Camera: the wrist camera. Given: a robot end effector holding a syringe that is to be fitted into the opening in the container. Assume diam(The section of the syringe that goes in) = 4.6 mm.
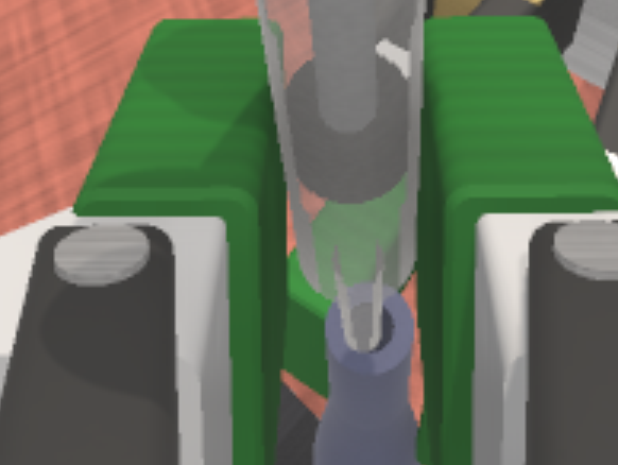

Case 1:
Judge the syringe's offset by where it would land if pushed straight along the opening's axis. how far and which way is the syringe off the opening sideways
0.7 mm left
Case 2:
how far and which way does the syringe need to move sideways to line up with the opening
0.7 mm right
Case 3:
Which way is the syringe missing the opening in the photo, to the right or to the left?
It's missing it to the left.
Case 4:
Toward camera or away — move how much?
1.7 mm away from the camera.
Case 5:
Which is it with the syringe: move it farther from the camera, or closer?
Move it farther from the camera, 1.7 mm.
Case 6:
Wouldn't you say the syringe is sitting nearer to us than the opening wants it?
Yes
